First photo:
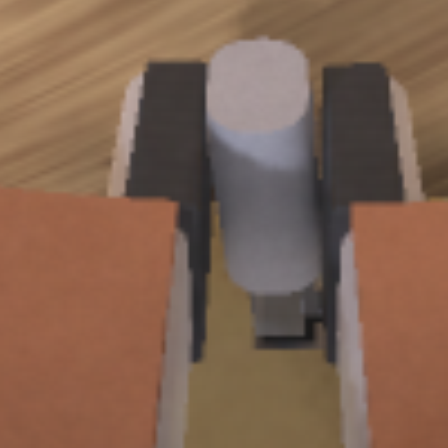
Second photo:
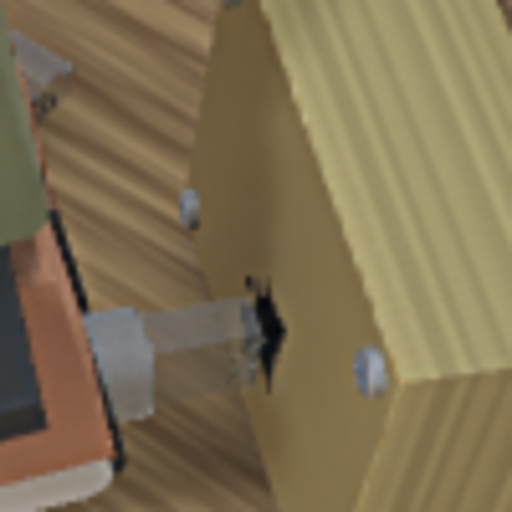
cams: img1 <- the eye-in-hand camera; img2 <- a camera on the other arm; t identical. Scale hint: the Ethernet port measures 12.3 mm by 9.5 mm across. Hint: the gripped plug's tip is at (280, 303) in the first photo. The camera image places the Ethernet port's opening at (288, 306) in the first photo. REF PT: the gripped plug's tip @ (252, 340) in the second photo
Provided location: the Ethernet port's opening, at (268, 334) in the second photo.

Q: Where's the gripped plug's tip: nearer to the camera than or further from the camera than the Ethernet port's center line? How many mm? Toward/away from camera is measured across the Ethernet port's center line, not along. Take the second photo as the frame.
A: Nearer, 1 mm

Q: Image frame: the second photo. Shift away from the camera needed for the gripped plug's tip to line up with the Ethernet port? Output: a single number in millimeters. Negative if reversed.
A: 1

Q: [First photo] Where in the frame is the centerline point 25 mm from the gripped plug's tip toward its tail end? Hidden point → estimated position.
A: (269, 207)

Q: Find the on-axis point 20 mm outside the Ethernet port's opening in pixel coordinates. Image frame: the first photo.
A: (286, 238)

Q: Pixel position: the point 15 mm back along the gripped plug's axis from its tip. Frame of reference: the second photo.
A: (142, 361)

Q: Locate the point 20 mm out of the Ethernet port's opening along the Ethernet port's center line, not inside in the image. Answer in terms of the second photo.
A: (121, 354)

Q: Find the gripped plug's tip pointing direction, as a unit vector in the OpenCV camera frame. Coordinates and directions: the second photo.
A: [0.98, -0.18, 0.08]

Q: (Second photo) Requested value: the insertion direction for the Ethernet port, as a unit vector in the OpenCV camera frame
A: [0.99, -0.13, 0.10]

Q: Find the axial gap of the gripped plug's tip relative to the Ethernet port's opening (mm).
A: 3 mm

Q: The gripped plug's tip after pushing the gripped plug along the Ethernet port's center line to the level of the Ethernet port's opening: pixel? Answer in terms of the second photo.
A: (271, 338)

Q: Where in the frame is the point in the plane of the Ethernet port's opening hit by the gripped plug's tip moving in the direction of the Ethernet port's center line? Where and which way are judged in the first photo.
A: (280, 310)
